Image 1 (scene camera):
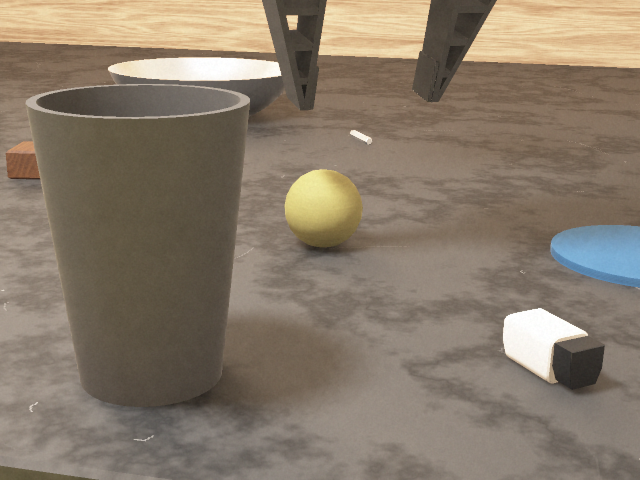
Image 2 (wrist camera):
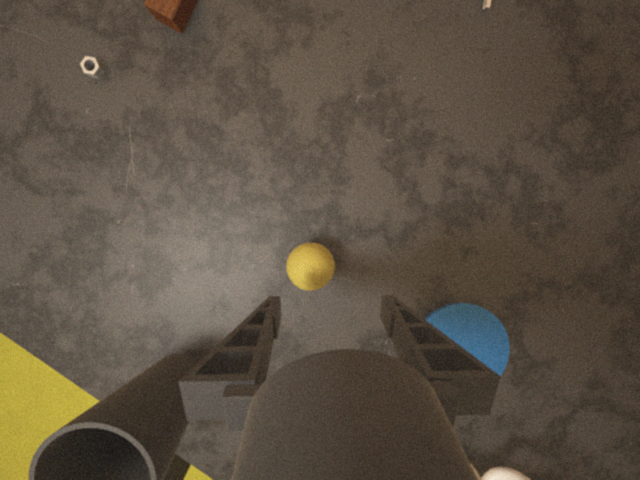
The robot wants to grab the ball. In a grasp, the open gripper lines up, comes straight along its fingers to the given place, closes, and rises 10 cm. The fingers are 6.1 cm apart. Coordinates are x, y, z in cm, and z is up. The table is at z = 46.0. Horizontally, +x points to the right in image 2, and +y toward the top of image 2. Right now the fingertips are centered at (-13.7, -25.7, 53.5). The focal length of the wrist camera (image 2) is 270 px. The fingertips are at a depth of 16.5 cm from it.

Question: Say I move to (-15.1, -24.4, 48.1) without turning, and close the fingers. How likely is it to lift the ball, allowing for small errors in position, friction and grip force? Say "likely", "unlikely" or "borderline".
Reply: likely

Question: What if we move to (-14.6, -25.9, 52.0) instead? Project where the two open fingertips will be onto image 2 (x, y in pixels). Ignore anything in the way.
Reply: (270, 302) and (361, 301)

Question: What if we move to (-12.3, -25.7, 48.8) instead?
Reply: (306, 286) and (383, 286)
